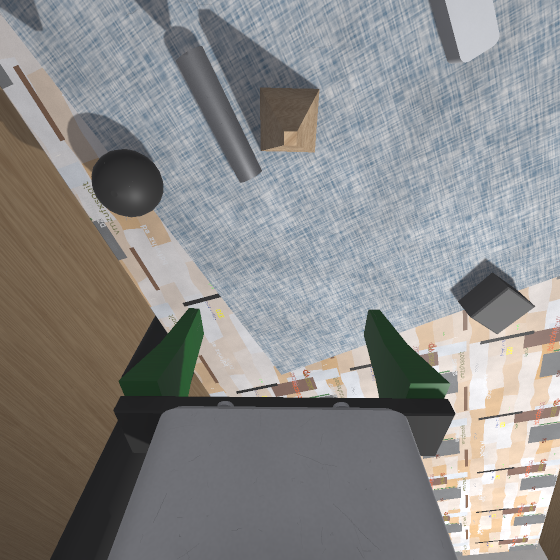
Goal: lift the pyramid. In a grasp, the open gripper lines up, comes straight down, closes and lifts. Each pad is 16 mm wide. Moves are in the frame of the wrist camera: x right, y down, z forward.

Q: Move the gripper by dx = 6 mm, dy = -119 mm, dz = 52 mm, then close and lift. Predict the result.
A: It's held firmly, and lifts cleanly.

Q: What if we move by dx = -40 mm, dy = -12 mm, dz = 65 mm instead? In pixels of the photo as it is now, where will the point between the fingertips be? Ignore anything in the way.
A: (222, 291)

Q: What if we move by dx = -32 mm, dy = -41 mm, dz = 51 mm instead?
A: (231, 245)

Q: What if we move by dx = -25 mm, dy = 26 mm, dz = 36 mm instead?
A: (240, 357)

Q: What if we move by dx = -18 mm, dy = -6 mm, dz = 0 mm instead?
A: (243, 308)
